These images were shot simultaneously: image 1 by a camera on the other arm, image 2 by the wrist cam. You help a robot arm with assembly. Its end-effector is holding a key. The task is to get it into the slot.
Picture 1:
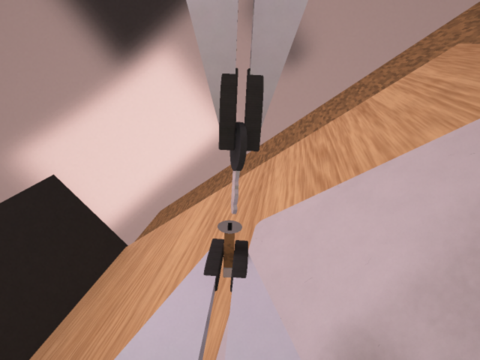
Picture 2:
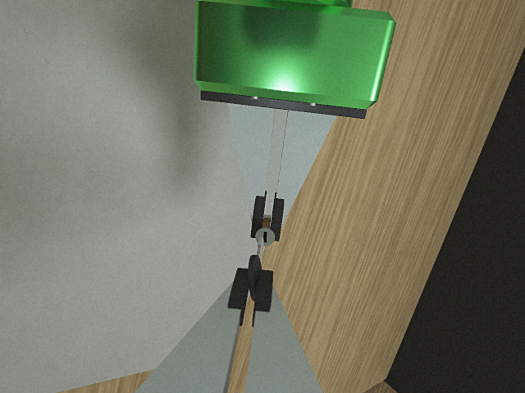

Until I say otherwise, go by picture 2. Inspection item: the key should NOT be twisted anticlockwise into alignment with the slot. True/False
True
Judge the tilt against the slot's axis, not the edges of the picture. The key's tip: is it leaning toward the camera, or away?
toward
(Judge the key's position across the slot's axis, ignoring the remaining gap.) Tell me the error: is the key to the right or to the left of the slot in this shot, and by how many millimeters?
To the left, 2.1 millimeters
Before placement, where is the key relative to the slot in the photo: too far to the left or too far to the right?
It's too far to the left.
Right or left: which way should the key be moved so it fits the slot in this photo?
right
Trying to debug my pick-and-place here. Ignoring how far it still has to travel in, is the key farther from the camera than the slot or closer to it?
Closer
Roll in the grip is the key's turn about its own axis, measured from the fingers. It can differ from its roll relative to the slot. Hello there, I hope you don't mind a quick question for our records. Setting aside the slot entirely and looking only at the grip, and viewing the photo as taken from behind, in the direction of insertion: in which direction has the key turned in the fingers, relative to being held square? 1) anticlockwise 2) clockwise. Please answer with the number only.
1
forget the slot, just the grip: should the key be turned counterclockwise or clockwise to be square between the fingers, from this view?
clockwise
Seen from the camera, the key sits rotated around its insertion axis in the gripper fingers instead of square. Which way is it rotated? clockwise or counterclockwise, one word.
counterclockwise
